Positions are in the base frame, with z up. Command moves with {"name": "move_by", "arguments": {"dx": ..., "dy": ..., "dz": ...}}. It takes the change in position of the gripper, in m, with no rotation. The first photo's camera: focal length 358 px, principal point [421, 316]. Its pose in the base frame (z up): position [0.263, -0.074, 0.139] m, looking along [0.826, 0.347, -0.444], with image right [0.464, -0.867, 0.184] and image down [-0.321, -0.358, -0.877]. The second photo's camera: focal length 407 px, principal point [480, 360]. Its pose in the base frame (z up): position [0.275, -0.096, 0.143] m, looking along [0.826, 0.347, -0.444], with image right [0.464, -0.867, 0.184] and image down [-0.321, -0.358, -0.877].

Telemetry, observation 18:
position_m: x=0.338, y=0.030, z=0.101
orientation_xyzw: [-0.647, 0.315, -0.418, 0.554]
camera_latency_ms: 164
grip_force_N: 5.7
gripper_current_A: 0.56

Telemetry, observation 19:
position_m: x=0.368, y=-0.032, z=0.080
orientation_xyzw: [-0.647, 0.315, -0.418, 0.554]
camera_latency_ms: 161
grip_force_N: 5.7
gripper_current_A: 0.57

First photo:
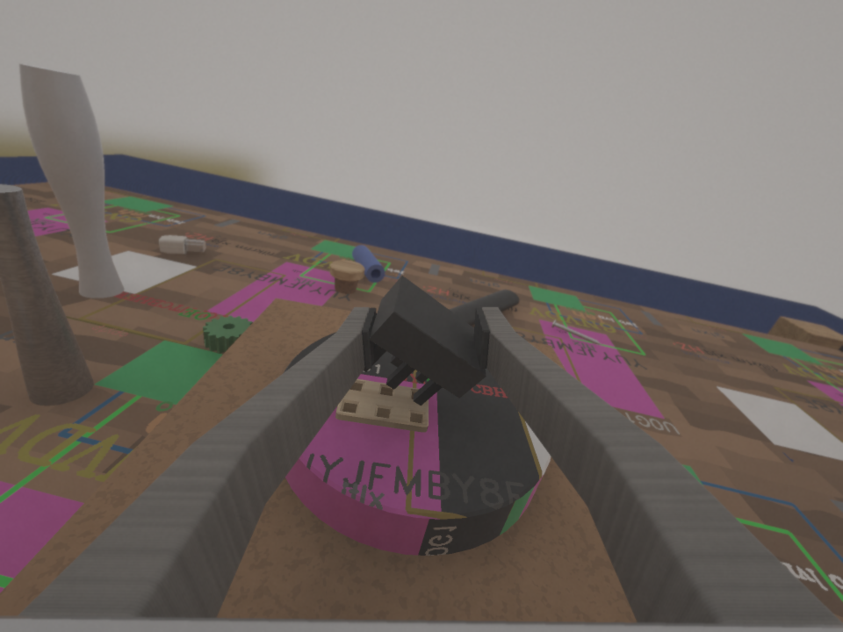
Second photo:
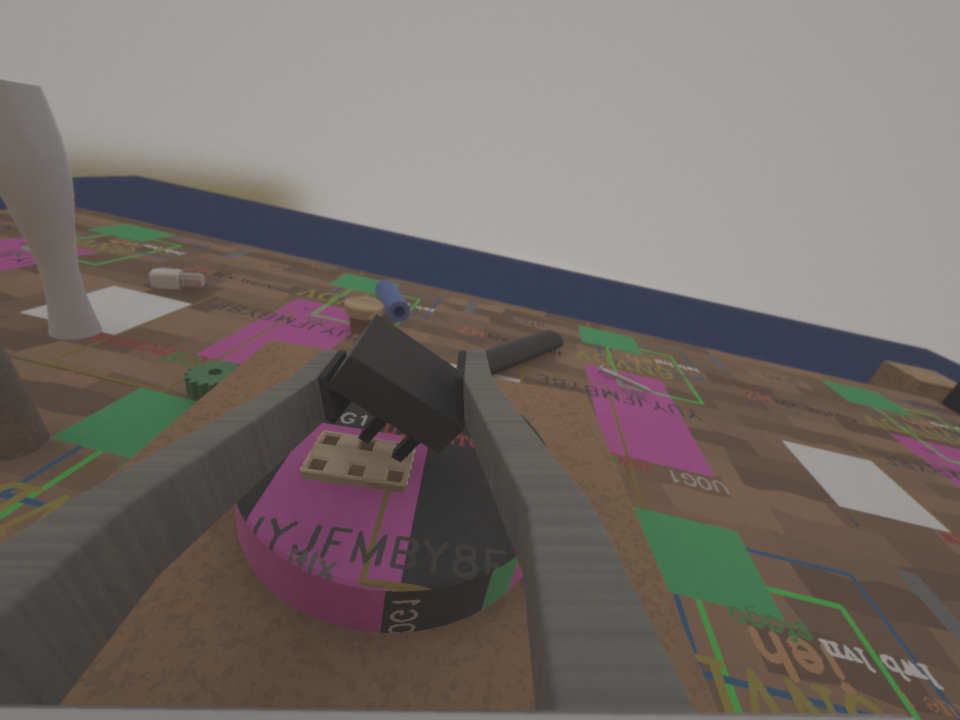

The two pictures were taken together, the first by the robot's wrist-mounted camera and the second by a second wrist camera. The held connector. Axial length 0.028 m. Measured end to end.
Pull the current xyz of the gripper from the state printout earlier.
x=0.368, y=-0.032, z=0.080

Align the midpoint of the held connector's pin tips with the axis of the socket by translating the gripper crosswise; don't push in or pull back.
{"name": "move_by", "arguments": {"dx": -0.004, "dy": -0.001, "dz": 0.000}}
